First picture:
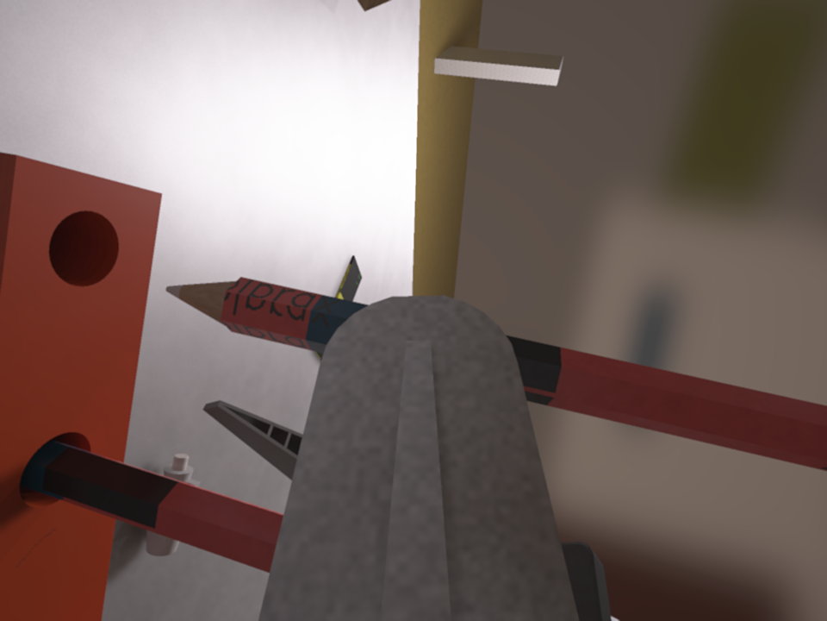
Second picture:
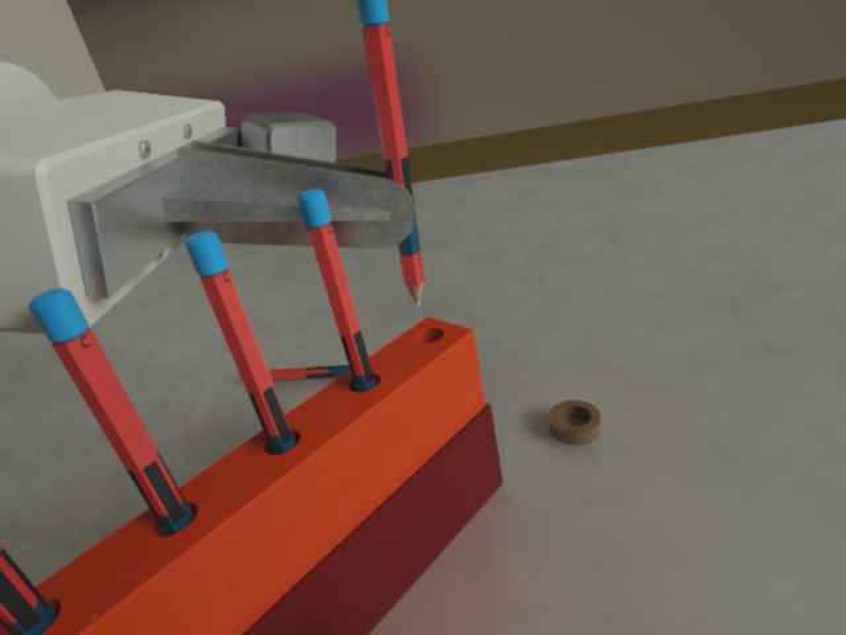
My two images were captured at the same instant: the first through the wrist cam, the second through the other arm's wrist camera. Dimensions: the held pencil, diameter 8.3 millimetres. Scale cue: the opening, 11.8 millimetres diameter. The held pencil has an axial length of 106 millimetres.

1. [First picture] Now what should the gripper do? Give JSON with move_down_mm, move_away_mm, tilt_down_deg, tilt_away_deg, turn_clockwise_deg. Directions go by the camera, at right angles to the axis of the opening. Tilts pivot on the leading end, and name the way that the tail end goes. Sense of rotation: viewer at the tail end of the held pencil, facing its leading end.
{"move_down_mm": -3.3, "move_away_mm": -1.0, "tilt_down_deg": 0, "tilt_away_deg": -6, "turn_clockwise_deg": 0}
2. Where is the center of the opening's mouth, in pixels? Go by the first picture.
(86,249)
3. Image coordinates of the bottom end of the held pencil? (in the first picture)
(167,288)
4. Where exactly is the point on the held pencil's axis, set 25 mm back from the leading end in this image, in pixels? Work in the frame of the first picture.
(326,324)
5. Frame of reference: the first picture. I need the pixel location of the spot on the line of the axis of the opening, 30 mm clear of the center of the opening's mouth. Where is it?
(259,286)
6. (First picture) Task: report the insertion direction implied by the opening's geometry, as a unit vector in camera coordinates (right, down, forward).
[-0.96, -0.20, 0.20]
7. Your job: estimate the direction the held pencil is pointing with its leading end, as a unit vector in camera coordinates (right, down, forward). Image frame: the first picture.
[-0.97, -0.21, 0.11]
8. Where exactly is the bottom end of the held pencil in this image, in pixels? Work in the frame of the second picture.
(418,306)
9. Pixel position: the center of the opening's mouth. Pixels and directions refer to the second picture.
(429,335)
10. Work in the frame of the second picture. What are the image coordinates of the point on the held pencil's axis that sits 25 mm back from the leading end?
(409,247)
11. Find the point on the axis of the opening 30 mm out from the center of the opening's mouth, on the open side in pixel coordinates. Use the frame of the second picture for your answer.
(415,267)
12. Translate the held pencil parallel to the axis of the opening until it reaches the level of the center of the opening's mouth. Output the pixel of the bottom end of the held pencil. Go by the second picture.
(425,339)
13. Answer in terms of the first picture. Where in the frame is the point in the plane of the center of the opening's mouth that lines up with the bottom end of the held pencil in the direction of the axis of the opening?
(86,270)
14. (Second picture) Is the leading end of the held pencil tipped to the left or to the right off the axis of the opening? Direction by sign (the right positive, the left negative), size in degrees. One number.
-3
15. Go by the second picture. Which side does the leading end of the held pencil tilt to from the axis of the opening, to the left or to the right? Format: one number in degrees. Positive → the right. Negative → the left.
-3
